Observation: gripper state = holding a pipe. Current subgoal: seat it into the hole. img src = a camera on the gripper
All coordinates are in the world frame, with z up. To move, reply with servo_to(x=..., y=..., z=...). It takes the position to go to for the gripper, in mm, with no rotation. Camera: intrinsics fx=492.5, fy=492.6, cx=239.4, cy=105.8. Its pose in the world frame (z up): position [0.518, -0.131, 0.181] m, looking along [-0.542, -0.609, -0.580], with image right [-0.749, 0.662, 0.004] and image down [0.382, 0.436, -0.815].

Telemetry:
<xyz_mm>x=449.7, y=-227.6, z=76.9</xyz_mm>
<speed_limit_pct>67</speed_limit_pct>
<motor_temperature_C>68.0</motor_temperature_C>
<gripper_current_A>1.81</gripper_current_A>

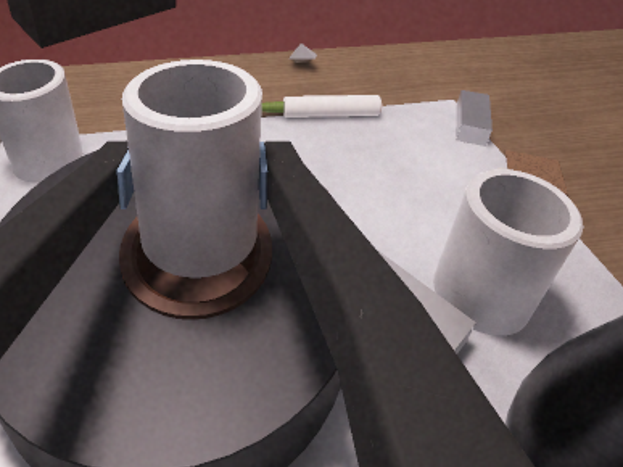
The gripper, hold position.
servo_to(x=449.7, y=-227.6, z=76.9)

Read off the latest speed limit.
67%

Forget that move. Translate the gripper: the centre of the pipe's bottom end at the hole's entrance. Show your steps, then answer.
Now at x=449.7, y=-227.6, z=76.9
Move by x=0.6, y=-1.2, z=-8.1
x: 449.7 + 0.6 = 450.3
y: -227.6 - 1.2 = -228.8
z: 76.9 - 8.1 = 68.8
So: servo_to(x=450.3, y=-228.8, z=68.8)
